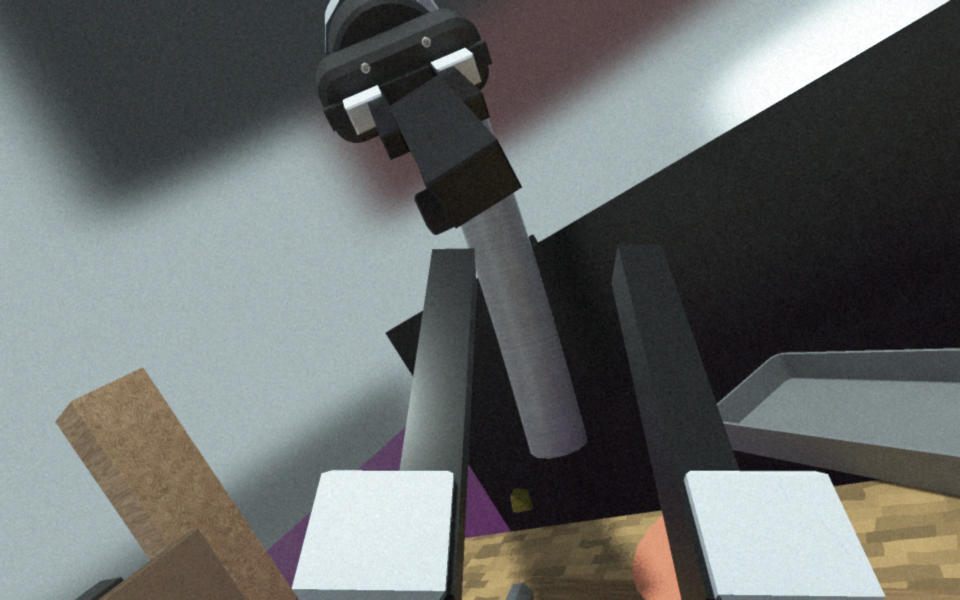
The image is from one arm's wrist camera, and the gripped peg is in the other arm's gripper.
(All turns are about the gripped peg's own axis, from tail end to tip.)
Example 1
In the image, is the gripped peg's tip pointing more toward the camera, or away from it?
toward
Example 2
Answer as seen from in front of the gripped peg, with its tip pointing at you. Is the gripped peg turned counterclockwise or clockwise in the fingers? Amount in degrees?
counterclockwise, 10 degrees
